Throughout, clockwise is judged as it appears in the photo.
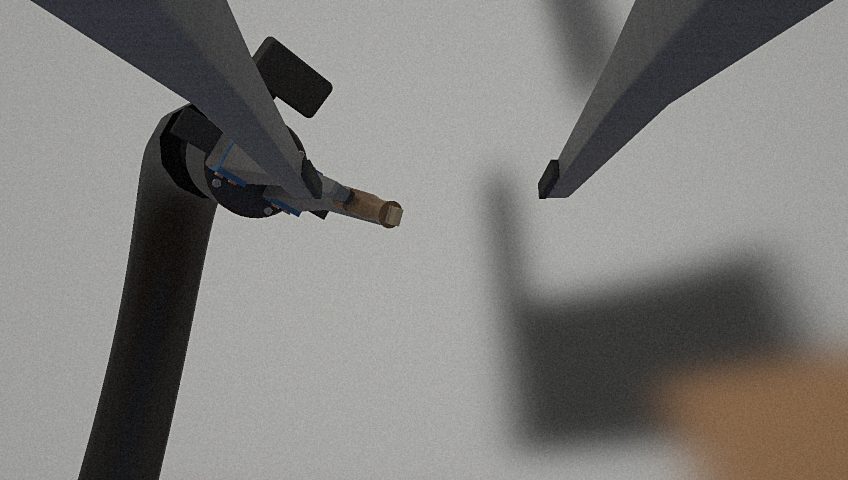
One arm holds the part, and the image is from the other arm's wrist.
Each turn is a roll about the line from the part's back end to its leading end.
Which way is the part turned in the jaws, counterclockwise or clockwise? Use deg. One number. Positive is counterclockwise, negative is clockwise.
+16
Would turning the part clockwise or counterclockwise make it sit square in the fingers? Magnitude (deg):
16° clockwise
